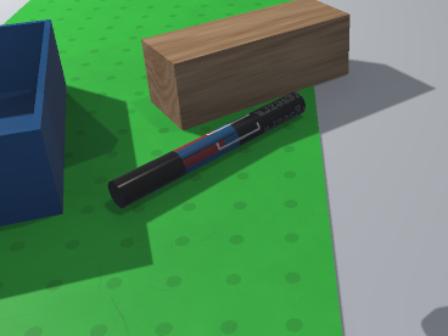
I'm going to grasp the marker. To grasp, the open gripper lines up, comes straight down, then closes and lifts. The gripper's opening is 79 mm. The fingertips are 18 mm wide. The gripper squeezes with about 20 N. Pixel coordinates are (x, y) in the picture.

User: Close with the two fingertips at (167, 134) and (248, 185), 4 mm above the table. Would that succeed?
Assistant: Yes.
